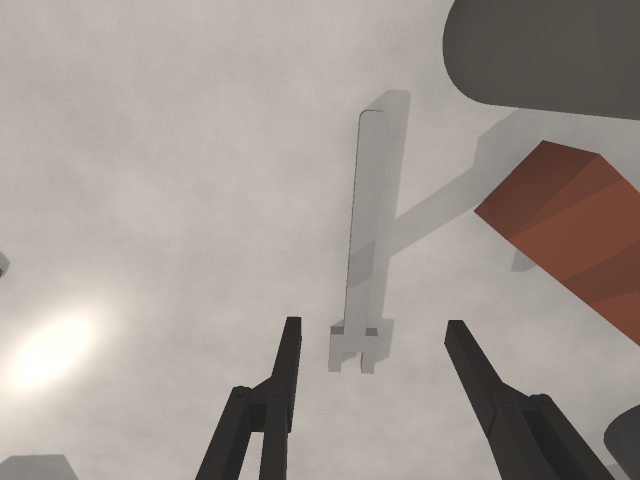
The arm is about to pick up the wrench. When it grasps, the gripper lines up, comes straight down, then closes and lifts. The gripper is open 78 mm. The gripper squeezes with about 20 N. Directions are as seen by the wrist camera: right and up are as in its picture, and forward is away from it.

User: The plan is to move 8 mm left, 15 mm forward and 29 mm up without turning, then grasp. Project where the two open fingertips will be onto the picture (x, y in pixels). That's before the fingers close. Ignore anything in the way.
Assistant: (289, 272) and (423, 274)

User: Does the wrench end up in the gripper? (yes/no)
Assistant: yes

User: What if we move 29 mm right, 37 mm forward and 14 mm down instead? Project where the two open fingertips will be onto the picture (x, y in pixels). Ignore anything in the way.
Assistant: (348, 335) and (469, 337)

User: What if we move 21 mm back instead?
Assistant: (299, 340) and (462, 344)

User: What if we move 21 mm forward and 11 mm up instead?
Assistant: (303, 301) and (433, 303)
